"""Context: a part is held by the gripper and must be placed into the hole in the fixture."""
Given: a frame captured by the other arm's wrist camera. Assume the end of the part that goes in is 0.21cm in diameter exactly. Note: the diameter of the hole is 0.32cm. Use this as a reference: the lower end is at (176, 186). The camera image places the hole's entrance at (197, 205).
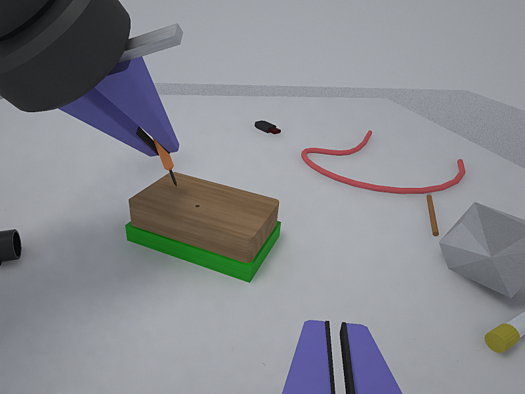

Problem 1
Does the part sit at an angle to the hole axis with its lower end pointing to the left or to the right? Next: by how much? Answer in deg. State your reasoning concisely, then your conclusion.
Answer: Lower end at (176, 186)
30 mm back along its center line: (161, 147)
If it were straight, that would be at (174, 148)
The difference has a component of 13.4 px to the left
At about 1.49 px/mm, that's 13.4 / 1.49 = 9.0 mm
Its rear end leans asin(9.0 / 30) = 17° that way, so its lower end points to the right
=> right, 17°
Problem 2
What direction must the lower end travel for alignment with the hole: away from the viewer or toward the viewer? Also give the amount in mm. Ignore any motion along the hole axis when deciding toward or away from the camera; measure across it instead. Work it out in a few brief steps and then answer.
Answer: Lower end at (176, 186), hole at (197, 205)
Gap along the axis ≈ 7.4 mm
Pushed straight in, it lands at (177, 195)
Its miss has a component of 10.9 px away from the viewer
Scale that way ≈ 0.71 px/mm
Offset = 10.9 / 0.71 = 15.4 mm
=> toward, 15.4 mm
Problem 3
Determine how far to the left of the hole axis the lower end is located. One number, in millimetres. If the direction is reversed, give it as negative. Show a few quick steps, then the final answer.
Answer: Lower end at (176, 186), hole at (197, 205)
Gap along the axis ≈ 7.4 mm
Pushed straight in, it lands at (177, 195)
Its miss has a component of 20.2 px to the left
Scale that way ≈ 1.41 px/mm
Offset = 20.2 / 1.41 = 14.3 mm
=> 14.3
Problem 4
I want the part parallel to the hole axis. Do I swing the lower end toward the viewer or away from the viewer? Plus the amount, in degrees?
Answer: away, 10°
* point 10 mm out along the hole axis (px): (197, 193)
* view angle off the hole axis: 58°
